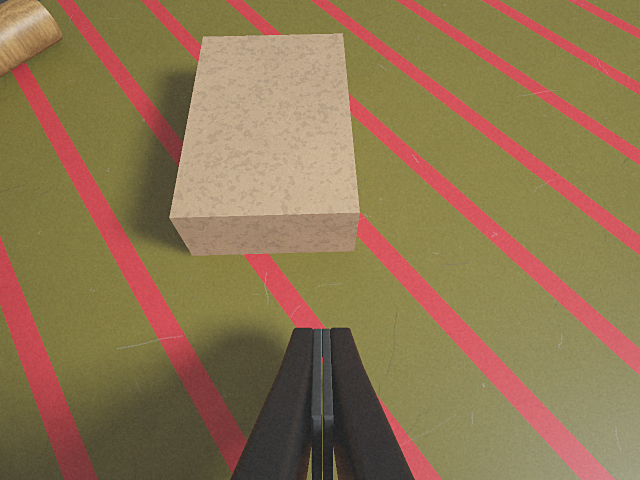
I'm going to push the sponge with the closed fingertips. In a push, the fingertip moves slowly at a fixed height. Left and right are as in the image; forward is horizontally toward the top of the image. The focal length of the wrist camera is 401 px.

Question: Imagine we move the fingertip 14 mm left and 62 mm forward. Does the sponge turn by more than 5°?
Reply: No
